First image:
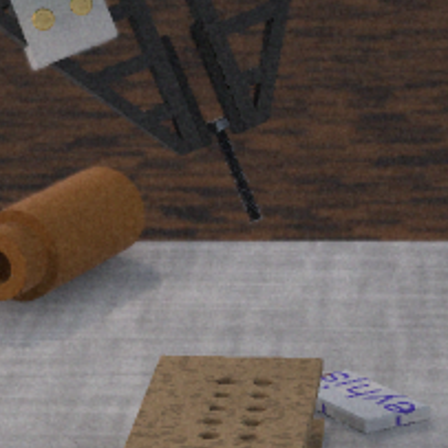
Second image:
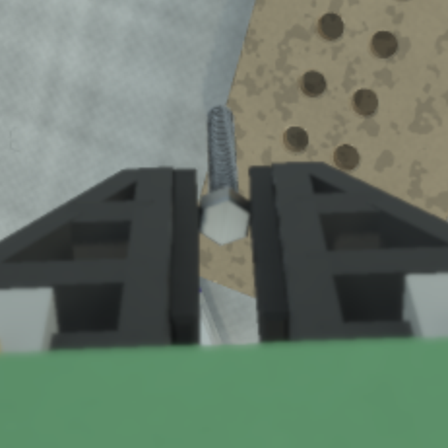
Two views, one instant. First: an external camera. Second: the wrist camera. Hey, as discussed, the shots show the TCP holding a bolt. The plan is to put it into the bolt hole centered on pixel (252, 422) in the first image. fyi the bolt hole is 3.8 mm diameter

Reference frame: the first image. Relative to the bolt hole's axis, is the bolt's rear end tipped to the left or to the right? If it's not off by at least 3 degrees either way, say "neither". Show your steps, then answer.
Leading end at [256, 220]
20 mm back along its center line: [218, 127]
If it were straight, that would be at [253, 122]
The difference has a component of 35.8 px to the left
At about 5.1 px/mm, that's 35.8 / 5.1 = 7.0 mm
Its rear end leans asin(7.0 / 20) = 20° that way, so its leading end points to the right
=> Left
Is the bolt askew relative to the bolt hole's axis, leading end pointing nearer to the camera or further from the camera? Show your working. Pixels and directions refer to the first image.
If it were straight, the bolt would be seen about 75° from end-on
It's seen about 86° from end-on
Its rear end leans 86 - 75 = 11° further from the camera, so its leading end points nearer to the camera
=> Nearer
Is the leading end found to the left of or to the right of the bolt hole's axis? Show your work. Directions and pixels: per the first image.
Leading end at [256, 220], bolt hole at [252, 422]
Gap along the axis ≈ 40.5 mm
Pushed straight in, it lands at [263, 415]
Its miss has a component of 11.2 px to the right
Scale that way ≈ 5.06 px/mm
Offset = 11.2 / 5.06 = 2.2 mm
=> Right
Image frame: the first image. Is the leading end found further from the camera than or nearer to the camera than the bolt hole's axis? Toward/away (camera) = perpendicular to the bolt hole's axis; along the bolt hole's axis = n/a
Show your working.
The first image: leading end at [256, 220], bolt hole at [252, 422]
The second image: leading end at [219, 116], bolt hole at [329, 27]
Let g be the gap along the axis, d the offset away from the first image's camera, and s the offset to the right in the first image
s ≈ 2.2 mm
In the first image it looks 39.5 mm out along the axis: 0.94 g + 0.33 d = 39.5
In the second image it looks 1.2 mm across the axis (down is positive): 0.69 d - 0.72 s = 1.2
Solving: g = 40.6 mm, d = 4.0 mm
=> Further
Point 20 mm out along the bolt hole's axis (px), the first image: [249, 325]
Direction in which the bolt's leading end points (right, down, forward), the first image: [0.37, 0.92, -0.07]
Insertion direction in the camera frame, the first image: [0.06, 0.99, 0.16]
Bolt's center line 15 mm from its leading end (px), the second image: [222, 186]
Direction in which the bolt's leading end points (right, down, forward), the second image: [-0.01, -0.51, 0.86]
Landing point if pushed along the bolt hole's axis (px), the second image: [308, 52]
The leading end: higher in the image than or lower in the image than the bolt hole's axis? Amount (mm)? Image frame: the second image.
Lower, 3.6 mm
